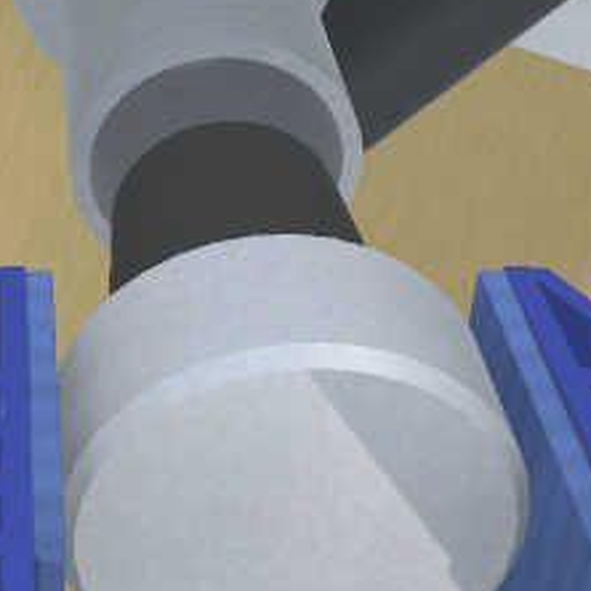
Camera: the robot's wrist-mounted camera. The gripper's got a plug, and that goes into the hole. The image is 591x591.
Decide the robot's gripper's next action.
It's lined up and straight, so guide it straight in.
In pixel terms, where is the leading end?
(224, 217)
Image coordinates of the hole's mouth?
(215, 166)
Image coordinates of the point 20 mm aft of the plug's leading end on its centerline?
(261, 389)
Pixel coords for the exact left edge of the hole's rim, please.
(91, 190)
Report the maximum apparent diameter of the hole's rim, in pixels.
255
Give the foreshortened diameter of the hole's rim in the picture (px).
208
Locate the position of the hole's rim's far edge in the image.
(236, 264)
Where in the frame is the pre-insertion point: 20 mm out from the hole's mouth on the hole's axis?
(249, 327)
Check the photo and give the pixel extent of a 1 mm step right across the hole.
12.4
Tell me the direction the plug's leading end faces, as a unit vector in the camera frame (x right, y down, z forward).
[0.00, -0.48, 0.88]
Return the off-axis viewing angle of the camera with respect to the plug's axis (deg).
36
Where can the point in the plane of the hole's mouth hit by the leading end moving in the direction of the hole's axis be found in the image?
(214, 166)
